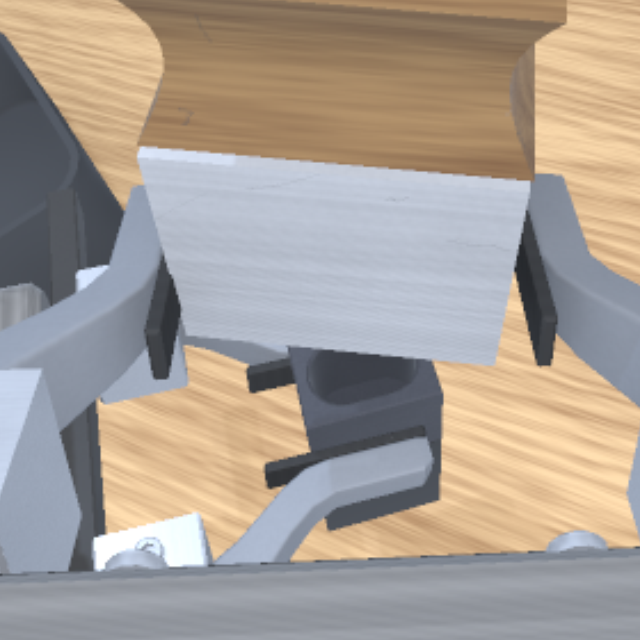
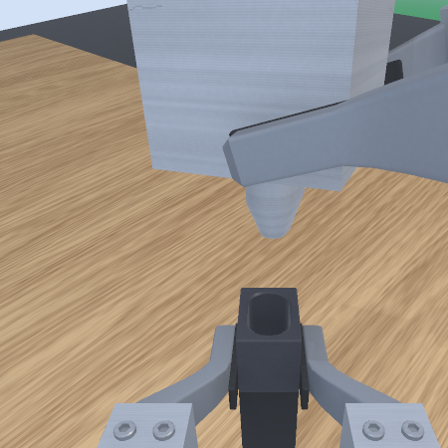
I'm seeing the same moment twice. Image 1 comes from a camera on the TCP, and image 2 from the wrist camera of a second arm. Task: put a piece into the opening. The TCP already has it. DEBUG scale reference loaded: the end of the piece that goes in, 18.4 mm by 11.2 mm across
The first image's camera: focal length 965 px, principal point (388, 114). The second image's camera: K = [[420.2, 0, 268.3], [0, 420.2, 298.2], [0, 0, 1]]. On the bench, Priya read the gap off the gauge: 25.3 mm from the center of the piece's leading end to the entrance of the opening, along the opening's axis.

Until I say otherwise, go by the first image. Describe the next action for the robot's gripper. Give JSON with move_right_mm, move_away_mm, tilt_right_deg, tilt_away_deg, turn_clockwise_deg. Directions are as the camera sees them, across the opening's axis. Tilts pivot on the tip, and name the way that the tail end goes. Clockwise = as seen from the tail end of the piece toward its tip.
{"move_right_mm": -0.3, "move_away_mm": 1.7, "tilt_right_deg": -3, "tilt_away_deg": -1, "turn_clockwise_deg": -21}
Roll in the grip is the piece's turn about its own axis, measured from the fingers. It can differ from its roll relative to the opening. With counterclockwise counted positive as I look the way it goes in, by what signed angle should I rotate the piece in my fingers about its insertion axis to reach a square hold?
8°
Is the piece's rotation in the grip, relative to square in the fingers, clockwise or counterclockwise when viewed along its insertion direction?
Clockwise
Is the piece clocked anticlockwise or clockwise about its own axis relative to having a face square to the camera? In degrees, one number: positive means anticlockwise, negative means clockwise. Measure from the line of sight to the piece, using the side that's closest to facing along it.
-8
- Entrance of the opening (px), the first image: (362, 366)
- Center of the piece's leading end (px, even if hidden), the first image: (358, 300)
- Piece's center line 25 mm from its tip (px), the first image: (356, 202)
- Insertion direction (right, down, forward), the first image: [0.03, 0.66, 0.75]
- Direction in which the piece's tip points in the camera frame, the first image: [-0.02, 0.67, 0.74]
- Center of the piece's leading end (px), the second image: (275, 230)
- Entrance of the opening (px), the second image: (268, 311)
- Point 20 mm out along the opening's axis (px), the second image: (268, 249)
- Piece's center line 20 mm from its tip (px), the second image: (276, 146)
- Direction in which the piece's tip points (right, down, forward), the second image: [0.00, 0.83, 0.55]
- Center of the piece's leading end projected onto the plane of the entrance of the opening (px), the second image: (274, 311)
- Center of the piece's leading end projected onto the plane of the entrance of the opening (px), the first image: (365, 374)
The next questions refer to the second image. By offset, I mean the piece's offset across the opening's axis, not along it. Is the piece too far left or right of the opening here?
right
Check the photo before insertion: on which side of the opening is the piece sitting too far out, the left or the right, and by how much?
The right, 1.7 mm
